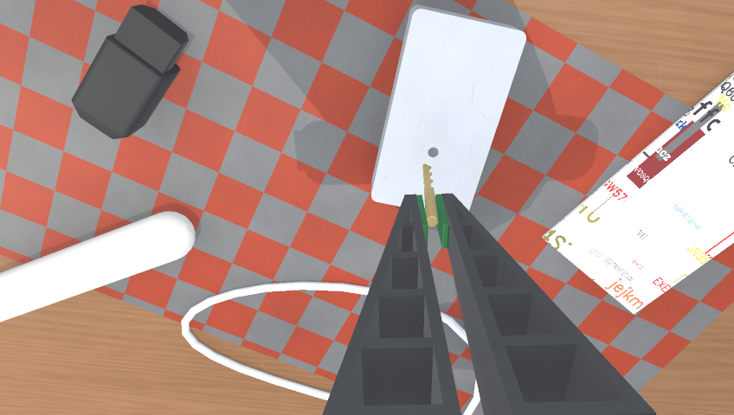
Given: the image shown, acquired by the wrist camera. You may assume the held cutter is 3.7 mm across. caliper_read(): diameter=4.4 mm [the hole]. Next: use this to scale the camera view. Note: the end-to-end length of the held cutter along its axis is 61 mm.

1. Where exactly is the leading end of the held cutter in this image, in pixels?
[426, 166]
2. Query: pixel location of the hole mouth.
[433, 152]
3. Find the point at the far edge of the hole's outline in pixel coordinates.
[434, 157]
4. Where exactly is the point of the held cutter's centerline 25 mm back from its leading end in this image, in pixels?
[428, 185]
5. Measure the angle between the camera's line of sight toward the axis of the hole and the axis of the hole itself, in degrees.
21
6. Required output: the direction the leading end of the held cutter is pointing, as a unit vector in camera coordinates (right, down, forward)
[0.09, -0.35, 0.93]
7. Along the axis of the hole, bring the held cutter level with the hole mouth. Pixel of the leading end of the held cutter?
[426, 162]
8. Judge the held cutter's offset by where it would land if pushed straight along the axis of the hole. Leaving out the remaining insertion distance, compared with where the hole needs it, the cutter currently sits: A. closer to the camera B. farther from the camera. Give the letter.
B
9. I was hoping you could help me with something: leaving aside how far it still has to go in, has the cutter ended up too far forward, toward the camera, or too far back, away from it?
back
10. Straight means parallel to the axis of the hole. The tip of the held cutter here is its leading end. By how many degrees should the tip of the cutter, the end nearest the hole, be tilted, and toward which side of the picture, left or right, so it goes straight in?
2° to the left
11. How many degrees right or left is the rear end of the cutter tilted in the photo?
2° left.
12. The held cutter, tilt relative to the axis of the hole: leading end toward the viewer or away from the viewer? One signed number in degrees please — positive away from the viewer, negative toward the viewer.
7
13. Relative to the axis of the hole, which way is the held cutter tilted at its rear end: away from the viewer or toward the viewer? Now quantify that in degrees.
7 degrees toward
